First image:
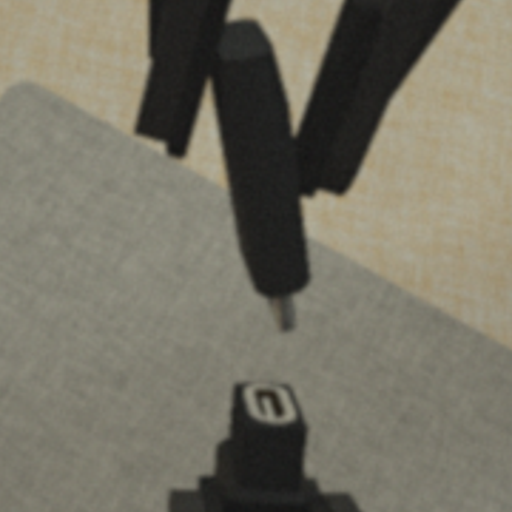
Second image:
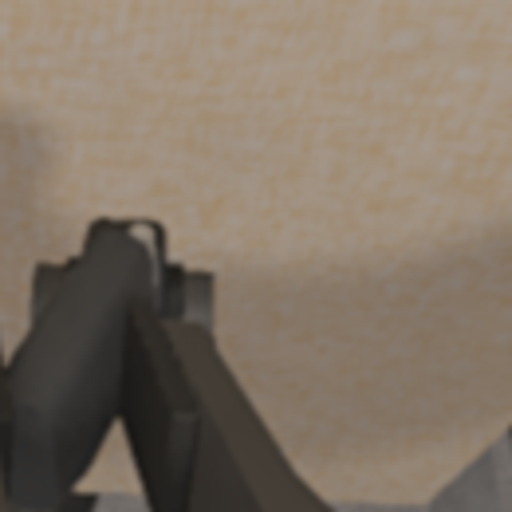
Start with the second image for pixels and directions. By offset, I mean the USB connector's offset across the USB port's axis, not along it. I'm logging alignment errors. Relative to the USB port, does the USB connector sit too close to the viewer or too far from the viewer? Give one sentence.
It sits too close to the viewer.
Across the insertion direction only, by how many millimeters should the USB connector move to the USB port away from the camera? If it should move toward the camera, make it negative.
+11 mm
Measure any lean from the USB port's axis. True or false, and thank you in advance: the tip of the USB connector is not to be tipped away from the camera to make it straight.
False
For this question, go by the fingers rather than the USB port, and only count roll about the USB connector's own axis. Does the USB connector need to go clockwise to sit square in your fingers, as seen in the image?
Yes
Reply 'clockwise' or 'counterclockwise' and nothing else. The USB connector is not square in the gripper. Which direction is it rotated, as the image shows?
counterclockwise
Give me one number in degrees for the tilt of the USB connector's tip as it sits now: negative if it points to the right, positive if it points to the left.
-14.2°
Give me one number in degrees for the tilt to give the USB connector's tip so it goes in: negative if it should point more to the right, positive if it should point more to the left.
+14.2°
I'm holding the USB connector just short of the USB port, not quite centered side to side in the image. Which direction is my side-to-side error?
Rightward.
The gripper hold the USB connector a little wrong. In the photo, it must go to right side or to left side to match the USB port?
Left side
